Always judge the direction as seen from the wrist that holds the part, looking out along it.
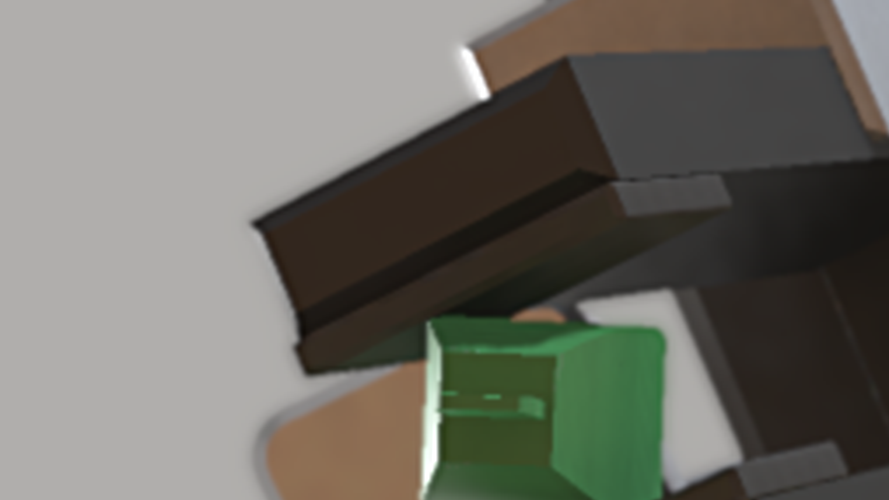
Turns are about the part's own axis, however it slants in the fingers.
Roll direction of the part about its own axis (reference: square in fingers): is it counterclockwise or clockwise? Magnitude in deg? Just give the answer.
26° counterclockwise
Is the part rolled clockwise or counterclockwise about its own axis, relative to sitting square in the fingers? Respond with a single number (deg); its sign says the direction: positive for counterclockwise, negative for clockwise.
26
